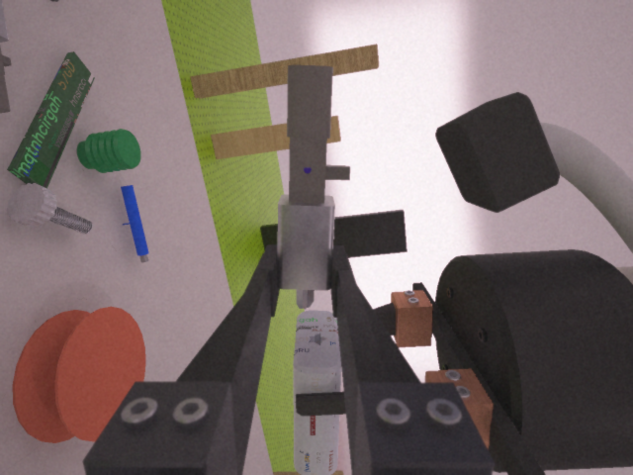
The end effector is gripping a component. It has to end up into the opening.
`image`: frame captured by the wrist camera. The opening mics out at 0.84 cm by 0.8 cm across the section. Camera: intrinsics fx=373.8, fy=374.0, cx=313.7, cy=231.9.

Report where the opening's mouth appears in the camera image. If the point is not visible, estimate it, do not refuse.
[316, 338]
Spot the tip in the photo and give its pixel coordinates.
[303, 307]
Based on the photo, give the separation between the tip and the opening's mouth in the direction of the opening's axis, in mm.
11 mm
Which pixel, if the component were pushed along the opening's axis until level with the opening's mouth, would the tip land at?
[303, 330]
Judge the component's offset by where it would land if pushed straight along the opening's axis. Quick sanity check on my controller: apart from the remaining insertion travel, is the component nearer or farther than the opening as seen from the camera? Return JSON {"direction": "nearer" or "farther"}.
{"direction": "farther"}
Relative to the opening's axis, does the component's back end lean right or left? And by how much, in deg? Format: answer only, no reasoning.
right, 1.2°
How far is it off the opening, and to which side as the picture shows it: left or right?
5 mm to the left
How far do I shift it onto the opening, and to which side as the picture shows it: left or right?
5 mm to the right
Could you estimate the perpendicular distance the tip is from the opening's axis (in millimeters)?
8 mm
